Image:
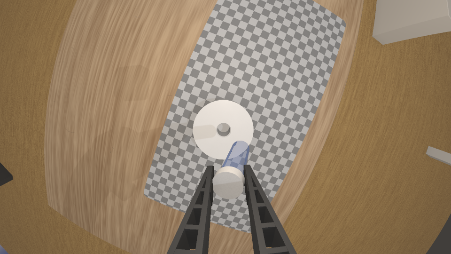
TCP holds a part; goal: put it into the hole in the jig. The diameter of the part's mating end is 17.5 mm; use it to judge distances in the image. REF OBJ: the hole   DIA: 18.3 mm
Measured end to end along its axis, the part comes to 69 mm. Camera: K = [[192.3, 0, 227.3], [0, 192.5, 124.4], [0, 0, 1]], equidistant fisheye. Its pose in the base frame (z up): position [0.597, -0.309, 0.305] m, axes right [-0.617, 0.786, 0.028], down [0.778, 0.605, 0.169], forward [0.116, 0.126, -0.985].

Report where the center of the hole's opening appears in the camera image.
[223, 130]

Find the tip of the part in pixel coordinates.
[240, 148]

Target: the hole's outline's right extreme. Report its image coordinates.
[230, 130]

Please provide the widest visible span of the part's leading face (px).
16 px

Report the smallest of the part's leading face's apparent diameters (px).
15 px

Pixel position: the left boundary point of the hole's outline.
[217, 130]

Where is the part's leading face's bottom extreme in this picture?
[240, 156]

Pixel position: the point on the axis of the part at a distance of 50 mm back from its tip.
[232, 172]

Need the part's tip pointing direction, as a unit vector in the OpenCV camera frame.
[0.19, -0.24, 0.95]

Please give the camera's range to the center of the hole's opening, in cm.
27.1 cm

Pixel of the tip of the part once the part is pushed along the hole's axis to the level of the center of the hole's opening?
[234, 130]

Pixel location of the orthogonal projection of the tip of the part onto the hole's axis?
[224, 148]

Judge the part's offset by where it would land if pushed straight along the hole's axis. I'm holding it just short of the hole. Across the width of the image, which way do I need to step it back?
To the left.

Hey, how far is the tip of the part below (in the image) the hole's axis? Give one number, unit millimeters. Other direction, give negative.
0.7

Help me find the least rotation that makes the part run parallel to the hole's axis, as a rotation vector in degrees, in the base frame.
[-7, -11, 0]

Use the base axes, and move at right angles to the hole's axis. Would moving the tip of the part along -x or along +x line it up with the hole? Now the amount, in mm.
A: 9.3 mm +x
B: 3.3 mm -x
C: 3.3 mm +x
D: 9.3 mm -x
A

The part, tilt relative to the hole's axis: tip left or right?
right

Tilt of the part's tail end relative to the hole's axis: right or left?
left

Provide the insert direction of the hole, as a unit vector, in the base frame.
[0.00, 0.00, -1.00]

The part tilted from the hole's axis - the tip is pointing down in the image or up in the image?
up

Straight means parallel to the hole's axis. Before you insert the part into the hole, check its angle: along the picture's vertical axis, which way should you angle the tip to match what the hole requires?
Down
